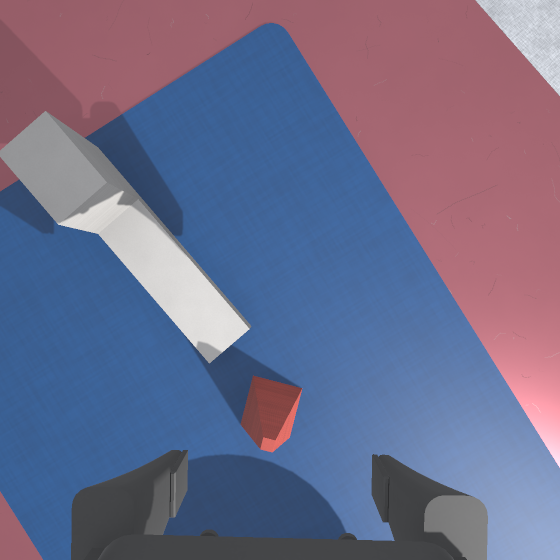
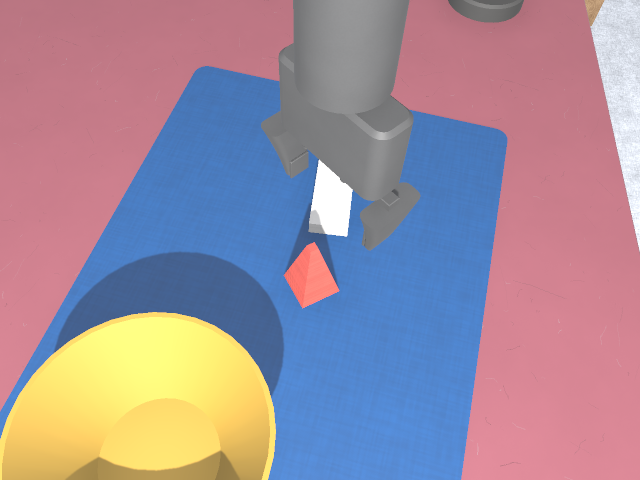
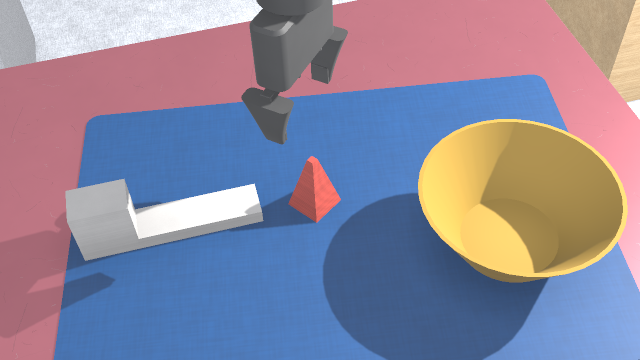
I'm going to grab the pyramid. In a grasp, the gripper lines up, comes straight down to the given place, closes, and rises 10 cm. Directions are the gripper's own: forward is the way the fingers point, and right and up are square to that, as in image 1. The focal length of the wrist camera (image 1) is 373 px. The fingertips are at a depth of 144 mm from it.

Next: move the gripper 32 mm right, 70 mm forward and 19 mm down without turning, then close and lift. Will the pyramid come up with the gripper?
No.

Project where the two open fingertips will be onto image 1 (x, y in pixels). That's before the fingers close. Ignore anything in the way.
(273, 440) and (397, 443)

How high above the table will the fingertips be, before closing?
38 mm
